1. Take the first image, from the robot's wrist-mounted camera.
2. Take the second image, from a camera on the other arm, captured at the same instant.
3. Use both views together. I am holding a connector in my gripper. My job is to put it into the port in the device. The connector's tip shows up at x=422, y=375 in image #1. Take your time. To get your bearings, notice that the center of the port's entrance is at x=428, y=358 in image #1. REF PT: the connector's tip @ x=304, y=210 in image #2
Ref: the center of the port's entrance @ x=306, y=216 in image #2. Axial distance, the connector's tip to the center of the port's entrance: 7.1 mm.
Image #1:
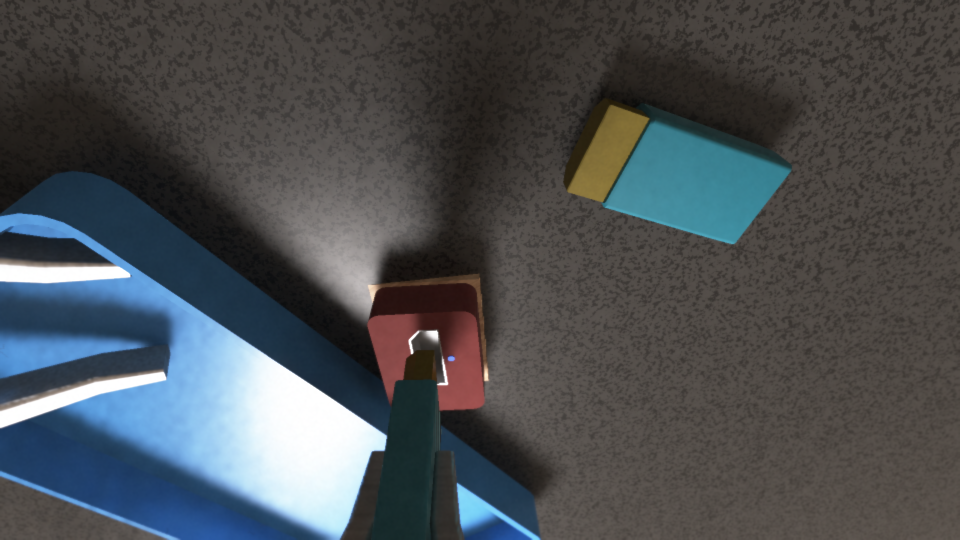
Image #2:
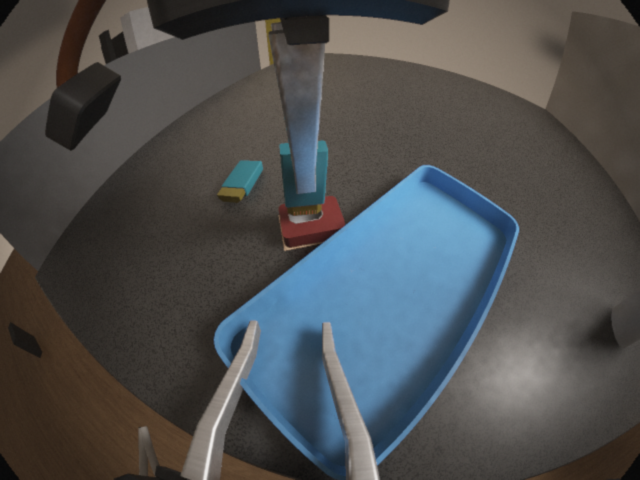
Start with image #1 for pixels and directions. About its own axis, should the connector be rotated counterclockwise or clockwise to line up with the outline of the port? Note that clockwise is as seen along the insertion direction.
Counterclockwise
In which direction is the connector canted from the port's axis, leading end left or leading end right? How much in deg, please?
1° left
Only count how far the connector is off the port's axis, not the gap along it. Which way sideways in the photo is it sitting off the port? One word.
left
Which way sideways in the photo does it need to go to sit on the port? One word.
right
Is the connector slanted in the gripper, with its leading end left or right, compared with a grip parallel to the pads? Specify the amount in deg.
0°
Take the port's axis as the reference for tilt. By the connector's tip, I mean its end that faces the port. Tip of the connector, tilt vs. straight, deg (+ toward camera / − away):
2°
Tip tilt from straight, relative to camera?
2° toward the camera.
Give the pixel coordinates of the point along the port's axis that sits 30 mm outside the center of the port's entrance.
x=418, y=451
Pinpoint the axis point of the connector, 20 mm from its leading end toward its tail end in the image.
x=416, y=440
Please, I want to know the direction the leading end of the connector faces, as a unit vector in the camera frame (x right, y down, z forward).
[0.00, -0.64, 0.77]
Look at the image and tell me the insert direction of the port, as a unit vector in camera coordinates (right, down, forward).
[0.00, -0.61, 0.79]
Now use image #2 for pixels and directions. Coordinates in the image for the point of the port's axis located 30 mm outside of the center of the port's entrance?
x=303, y=184
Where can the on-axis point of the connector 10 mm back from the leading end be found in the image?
x=304, y=200
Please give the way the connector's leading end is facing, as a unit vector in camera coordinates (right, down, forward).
[-0.04, 0.56, 0.83]
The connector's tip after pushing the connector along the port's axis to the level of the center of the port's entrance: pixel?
x=305, y=217
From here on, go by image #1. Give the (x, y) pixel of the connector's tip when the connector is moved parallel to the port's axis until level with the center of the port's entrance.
x=424, y=356
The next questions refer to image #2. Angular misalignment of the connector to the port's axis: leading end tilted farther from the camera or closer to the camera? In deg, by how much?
0°
